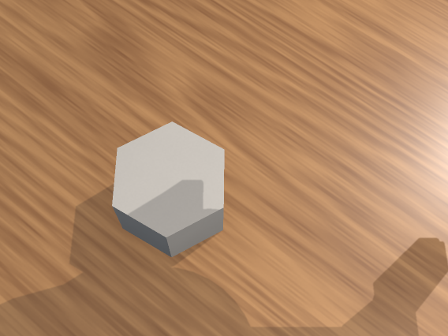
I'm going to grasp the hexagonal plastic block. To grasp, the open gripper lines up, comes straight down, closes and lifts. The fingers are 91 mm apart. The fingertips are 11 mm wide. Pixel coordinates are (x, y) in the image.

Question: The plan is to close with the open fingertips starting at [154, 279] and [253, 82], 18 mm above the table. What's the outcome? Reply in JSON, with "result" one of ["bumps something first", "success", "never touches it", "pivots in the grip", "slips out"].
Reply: {"result": "success"}
